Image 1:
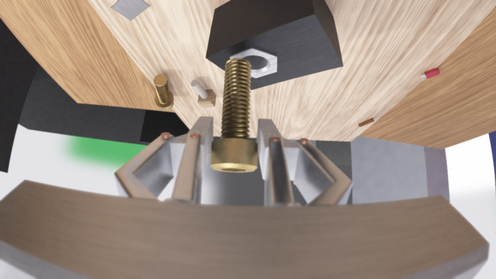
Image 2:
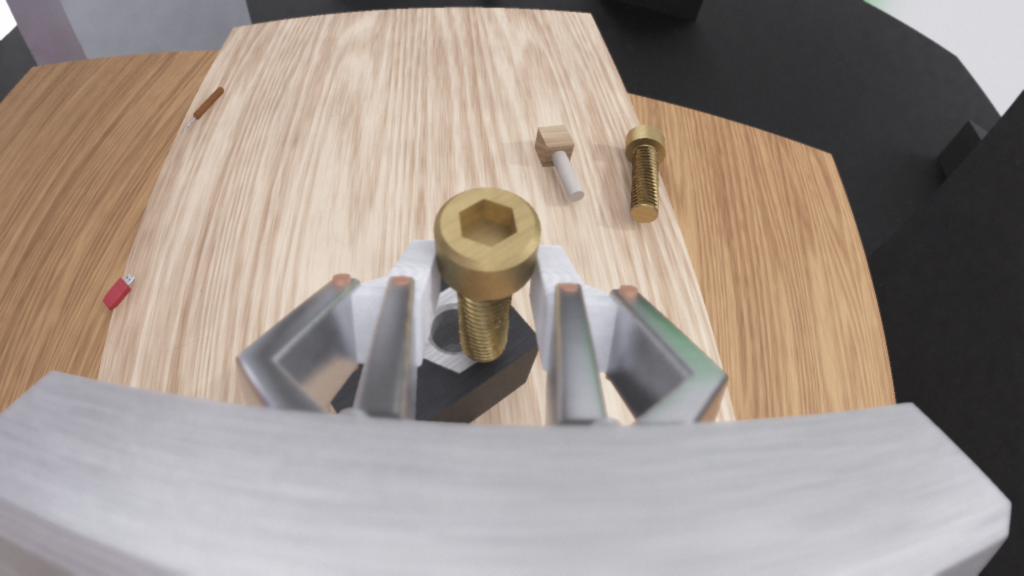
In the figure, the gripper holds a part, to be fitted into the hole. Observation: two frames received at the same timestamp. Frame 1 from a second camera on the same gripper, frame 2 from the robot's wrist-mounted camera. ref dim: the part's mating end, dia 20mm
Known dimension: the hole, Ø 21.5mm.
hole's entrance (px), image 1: (254, 64)
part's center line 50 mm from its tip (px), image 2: (485, 277)
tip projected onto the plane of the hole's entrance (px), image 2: (482, 348)
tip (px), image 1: (238, 64)
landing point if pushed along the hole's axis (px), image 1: (238, 57)
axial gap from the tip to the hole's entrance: 7.2 mm
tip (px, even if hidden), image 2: (482, 341)

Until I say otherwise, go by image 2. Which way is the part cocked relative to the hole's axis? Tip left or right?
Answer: right

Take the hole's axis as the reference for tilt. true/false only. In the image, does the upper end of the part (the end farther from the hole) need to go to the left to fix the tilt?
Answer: false

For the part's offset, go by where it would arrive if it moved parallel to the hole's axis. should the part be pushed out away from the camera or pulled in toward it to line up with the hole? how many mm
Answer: pushed out away from the camera, 9.0 mm

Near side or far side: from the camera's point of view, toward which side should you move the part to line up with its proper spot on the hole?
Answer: Far side
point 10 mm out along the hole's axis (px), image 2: (454, 318)
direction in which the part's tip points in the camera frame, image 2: [-0.06, 0.53, 0.85]

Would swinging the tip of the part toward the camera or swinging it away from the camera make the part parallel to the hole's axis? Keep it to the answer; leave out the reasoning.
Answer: away

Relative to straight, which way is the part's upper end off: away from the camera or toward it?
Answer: Its upper end is off away from the camera.
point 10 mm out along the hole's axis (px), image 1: (253, 74)
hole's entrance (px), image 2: (454, 328)
